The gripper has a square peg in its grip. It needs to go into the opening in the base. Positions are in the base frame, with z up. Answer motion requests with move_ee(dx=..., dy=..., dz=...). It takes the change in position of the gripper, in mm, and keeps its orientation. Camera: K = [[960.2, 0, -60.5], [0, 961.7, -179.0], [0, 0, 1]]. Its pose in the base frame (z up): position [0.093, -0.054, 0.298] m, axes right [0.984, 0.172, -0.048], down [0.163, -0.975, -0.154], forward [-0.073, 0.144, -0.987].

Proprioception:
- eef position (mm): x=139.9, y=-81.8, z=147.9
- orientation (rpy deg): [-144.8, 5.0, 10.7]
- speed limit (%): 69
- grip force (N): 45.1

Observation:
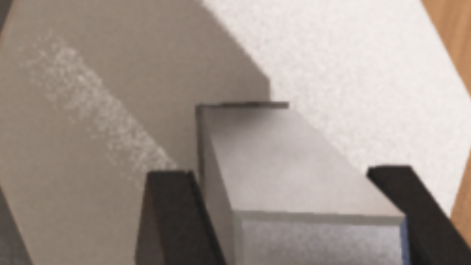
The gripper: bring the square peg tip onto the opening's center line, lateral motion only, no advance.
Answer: move_ee(dx=0.0, dy=0.0, dz=0.0)
